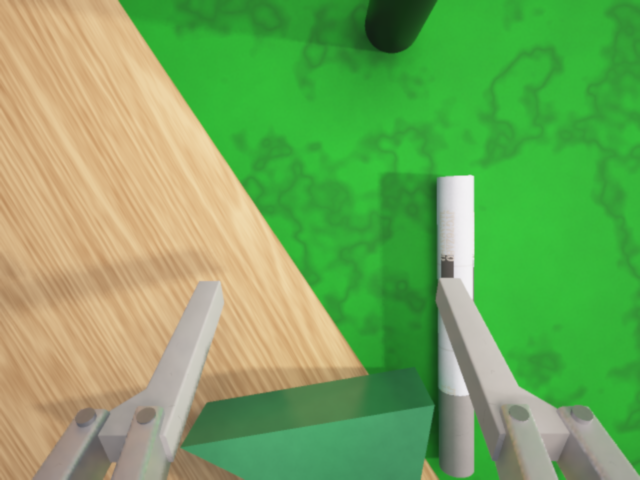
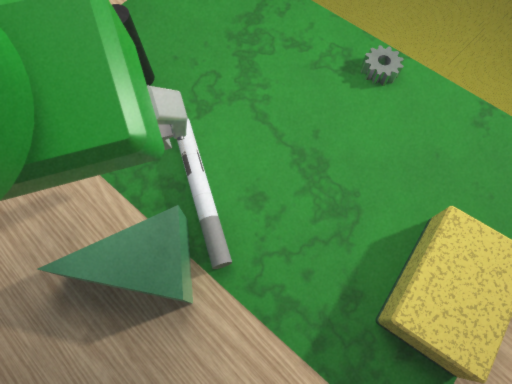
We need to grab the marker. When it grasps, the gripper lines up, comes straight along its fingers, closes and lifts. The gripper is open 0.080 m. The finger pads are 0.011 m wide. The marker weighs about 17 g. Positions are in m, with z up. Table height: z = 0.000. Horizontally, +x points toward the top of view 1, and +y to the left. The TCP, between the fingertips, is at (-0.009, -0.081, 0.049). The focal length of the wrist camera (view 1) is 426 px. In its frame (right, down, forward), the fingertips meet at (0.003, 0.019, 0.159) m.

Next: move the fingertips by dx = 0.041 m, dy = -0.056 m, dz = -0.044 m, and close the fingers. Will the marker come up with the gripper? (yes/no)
yes

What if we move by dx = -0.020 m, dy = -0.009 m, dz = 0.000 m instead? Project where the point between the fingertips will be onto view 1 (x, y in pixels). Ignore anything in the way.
(352, 343)

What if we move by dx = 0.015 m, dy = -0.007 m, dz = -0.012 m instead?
(347, 248)

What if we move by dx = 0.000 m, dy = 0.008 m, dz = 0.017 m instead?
(304, 302)
